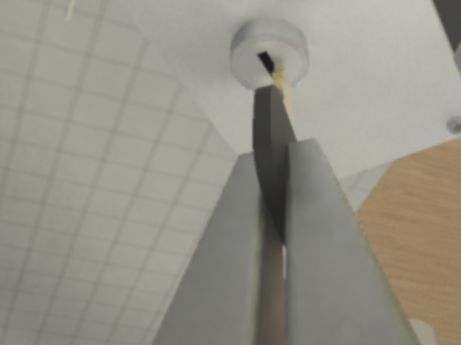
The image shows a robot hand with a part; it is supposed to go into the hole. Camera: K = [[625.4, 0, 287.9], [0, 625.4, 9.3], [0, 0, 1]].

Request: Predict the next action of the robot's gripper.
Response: Tilt the part's tail end 2° right and 6° to the far side, pivoting on its tip. Twist it 10° counterclockwise, as seen from its tail end. Move the part 2 mm left and 1 mm to the far side. Then guide it straight in.
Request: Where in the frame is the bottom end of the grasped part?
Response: (280, 68)
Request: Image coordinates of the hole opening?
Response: (269, 65)
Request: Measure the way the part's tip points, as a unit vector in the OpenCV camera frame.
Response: [-0.02, -0.49, 0.87]
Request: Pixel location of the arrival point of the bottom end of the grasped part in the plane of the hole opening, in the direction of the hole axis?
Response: (280, 61)
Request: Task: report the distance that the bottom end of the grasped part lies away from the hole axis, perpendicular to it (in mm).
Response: 3 mm
